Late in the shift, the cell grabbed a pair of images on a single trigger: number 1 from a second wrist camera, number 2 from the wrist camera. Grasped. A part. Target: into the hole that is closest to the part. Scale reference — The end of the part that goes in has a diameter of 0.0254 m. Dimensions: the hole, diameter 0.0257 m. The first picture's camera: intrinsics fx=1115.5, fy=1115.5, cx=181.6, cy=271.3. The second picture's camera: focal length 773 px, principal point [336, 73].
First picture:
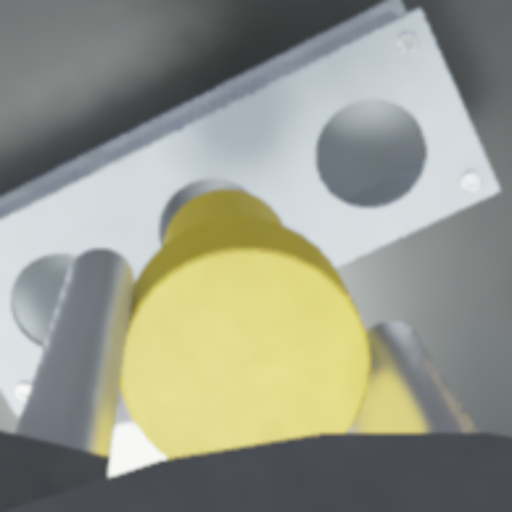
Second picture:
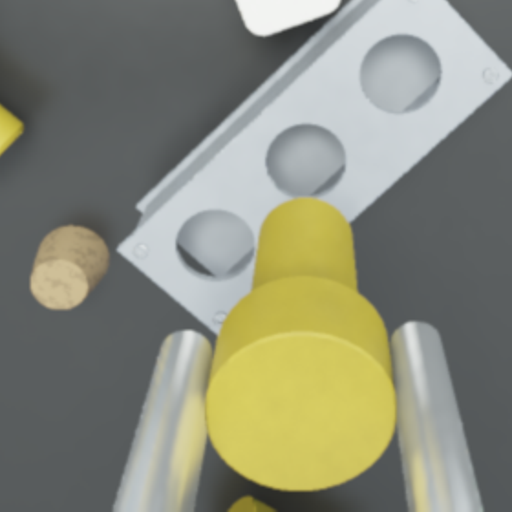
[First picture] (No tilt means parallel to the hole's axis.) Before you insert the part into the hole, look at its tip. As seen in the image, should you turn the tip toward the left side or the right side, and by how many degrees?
The right side, 2 degrees
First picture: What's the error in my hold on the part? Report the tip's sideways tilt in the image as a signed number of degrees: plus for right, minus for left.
-2°
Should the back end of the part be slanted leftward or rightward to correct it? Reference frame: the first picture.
It should be slanted leftward.
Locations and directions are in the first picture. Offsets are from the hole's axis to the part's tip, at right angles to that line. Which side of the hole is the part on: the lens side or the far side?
the lens side
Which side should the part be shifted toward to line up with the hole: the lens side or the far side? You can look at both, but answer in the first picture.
the far side
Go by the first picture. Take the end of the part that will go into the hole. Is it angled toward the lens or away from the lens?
Away from the lens
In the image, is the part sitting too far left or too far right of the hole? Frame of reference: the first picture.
Right
